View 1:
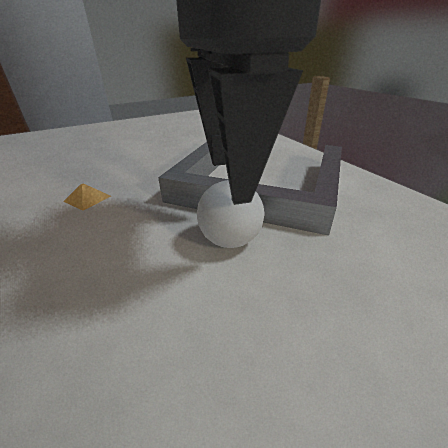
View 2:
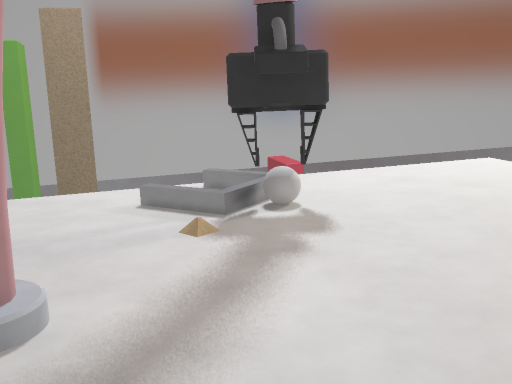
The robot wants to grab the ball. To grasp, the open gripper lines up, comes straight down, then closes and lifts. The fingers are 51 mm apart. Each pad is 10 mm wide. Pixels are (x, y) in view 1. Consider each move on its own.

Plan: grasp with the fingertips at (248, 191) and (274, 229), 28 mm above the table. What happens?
It slips out as the fingers close.

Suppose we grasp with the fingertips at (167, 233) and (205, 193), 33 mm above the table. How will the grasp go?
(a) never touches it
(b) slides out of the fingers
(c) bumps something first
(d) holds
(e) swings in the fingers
c
